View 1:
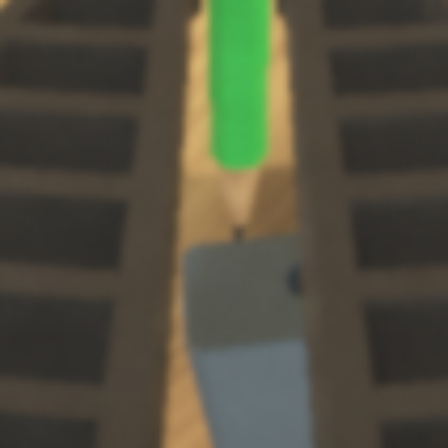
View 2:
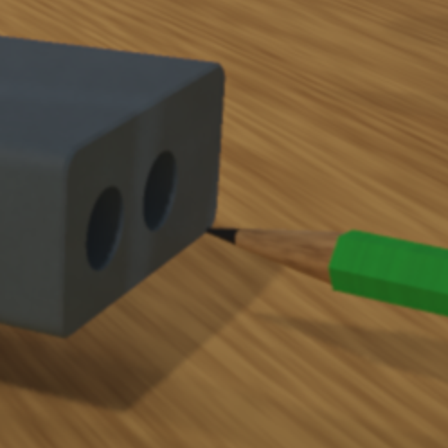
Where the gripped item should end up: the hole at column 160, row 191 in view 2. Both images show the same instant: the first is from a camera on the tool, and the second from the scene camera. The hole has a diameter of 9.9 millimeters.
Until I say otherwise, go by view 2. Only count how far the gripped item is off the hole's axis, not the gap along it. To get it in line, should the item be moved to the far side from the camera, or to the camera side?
To the camera side, 13 mm.
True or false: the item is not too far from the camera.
False
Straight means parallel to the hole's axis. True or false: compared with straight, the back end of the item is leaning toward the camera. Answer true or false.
true
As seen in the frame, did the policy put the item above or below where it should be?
Below
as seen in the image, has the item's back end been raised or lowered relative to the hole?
it's been lowered.
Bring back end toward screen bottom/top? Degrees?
Toward screen top, 1.8°
